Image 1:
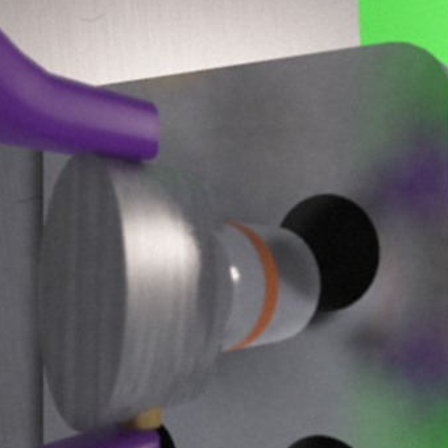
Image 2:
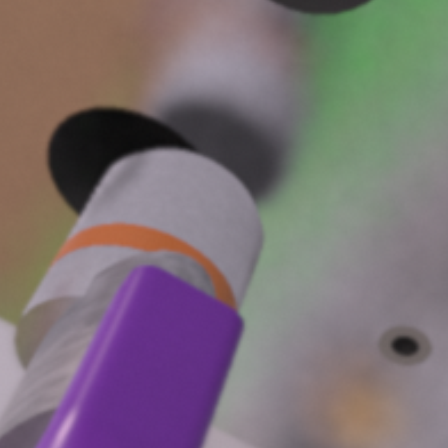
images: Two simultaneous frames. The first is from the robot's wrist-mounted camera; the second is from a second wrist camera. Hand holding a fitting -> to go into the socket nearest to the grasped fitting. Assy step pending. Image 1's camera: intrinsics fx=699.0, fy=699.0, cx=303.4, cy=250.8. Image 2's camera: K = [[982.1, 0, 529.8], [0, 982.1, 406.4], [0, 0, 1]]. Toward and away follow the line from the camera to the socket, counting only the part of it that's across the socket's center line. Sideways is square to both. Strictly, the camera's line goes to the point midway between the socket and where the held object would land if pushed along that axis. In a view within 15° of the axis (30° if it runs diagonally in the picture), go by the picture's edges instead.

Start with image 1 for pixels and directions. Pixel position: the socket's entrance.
(324, 252)
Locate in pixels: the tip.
(275, 283)
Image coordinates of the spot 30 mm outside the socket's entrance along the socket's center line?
(229, 253)
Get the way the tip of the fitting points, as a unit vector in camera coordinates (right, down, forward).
[0.47, 0.02, 0.88]
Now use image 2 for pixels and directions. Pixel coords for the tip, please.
(187, 210)
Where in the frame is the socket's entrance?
(132, 180)
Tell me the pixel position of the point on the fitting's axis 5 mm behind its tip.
(176, 235)
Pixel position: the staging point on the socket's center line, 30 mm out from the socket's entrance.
(45, 337)
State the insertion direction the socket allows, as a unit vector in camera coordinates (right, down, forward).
[0.03, -0.72, 0.69]
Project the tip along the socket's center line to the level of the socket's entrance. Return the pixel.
(200, 184)
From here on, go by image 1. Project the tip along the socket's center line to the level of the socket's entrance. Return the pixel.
(291, 282)
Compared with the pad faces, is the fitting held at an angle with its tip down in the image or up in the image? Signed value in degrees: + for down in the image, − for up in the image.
1
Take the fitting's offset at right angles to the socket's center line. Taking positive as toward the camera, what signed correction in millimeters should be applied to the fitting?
+7 mm
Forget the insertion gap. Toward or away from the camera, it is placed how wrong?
Too far away from the camera
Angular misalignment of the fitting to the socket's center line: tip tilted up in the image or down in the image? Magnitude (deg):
1° down
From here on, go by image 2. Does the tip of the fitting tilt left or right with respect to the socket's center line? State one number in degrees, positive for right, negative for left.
0
